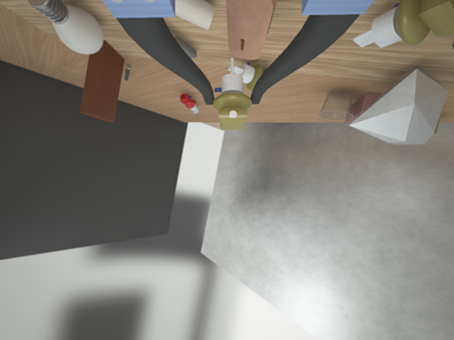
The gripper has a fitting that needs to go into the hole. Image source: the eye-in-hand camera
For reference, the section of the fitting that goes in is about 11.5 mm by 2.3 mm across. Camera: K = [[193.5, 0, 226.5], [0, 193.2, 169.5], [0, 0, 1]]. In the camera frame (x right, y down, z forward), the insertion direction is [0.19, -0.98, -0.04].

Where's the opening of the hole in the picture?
(242, 44)

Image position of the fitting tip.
(232, 62)

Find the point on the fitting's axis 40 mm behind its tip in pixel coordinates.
(232, 118)

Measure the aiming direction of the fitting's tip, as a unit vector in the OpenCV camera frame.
[-0.01, -1.00, 0.02]

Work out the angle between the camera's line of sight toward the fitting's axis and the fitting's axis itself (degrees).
60 degrees

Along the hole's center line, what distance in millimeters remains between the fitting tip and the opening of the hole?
7 mm

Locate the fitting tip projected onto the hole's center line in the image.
(240, 54)

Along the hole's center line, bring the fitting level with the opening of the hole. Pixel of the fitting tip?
(233, 52)

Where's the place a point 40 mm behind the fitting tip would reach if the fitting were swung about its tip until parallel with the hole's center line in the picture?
(221, 118)

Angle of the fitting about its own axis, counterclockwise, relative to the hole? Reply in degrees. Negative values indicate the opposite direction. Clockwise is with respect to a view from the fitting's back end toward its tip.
-1

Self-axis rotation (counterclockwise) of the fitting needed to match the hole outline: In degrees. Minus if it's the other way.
1

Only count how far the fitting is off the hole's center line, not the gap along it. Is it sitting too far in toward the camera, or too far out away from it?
Too far out away from it

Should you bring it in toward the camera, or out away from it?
In toward the camera

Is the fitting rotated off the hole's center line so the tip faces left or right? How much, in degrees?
Left, 11 degrees

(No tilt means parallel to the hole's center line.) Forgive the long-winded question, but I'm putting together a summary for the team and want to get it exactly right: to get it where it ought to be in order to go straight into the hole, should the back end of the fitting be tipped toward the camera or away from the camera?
Away

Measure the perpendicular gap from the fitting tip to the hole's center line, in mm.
12 mm
